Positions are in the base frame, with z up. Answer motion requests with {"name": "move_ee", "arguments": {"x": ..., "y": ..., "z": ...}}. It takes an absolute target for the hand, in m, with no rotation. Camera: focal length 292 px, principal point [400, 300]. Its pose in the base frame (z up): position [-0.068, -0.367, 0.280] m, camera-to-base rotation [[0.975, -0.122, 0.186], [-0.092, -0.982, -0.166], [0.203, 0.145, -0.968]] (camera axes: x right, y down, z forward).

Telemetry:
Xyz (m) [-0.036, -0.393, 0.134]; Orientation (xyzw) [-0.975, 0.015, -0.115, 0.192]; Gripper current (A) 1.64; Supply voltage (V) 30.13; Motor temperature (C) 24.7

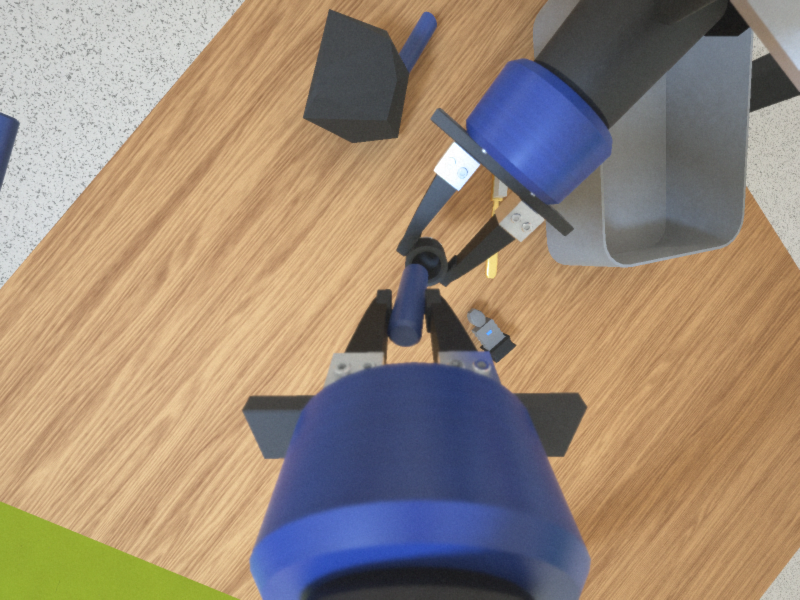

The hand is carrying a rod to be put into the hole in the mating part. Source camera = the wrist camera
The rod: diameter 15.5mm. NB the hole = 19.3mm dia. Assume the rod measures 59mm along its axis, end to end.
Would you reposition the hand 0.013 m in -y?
{"name": "move_ee", "arguments": {"x": -0.036, "y": -0.406, "z": 0.134}}
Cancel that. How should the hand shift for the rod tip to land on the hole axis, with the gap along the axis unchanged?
{"name": "move_ee", "arguments": {"x": -0.029, "y": -0.393, "z": 0.136}}
